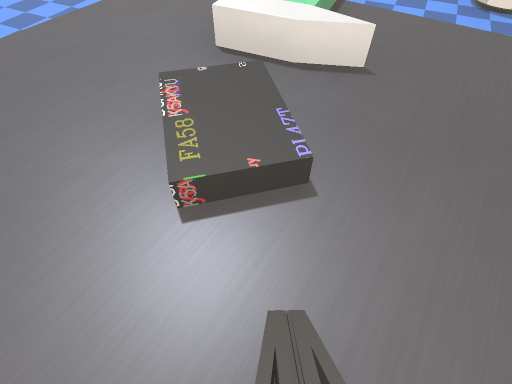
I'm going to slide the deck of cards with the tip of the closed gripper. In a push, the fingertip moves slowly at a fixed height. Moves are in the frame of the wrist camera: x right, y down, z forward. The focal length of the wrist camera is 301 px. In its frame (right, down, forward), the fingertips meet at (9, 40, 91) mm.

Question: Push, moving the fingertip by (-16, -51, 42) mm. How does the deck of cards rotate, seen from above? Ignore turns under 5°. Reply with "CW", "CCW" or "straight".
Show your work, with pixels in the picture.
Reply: The push goes from (285, 323) to (239, 166).
In the picture, it goes mostly up.
The center of mass is at (226, 122).
The push's line passes through the center of mass.
Pushing up, through the center of mass, slides it with almost no turn.
Answer: straight
